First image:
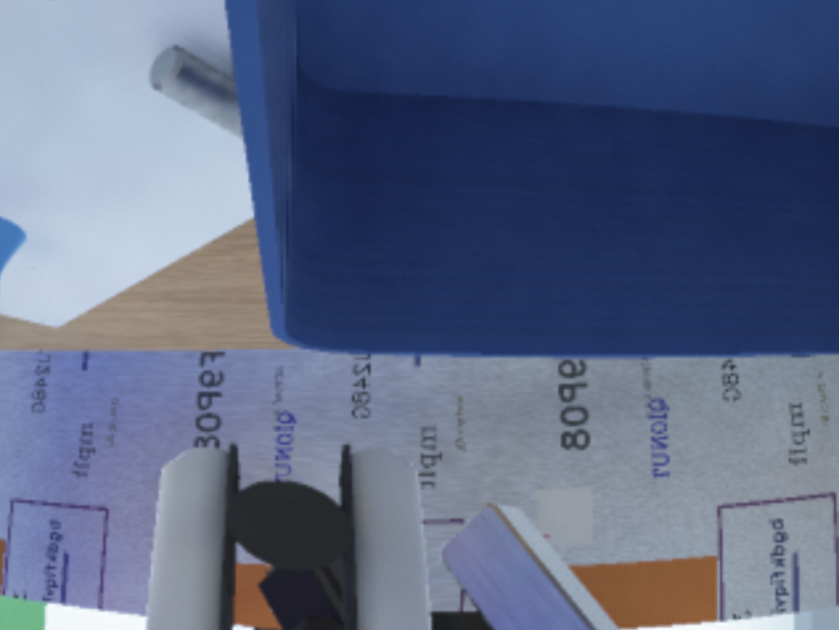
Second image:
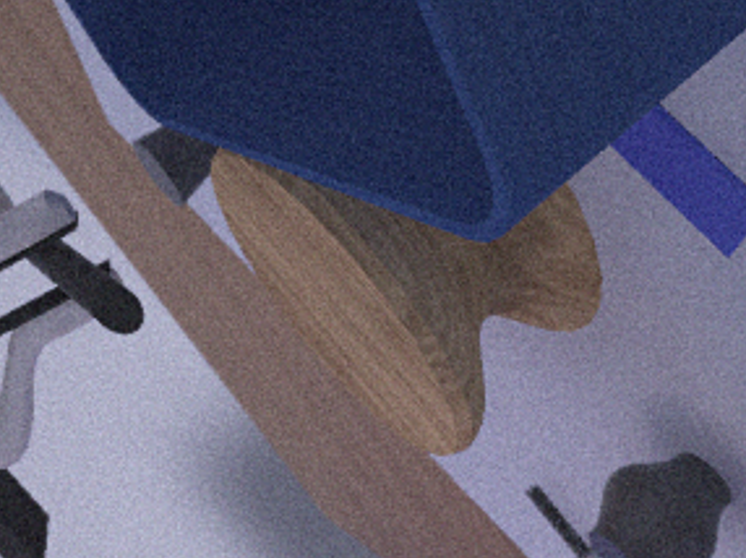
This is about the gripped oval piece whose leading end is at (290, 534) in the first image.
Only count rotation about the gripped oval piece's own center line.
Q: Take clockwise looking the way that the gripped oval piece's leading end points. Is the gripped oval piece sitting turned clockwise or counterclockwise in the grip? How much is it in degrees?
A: 16° clockwise

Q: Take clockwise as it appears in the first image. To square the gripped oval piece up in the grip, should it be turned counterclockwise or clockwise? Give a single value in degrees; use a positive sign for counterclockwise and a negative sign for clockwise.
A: 16
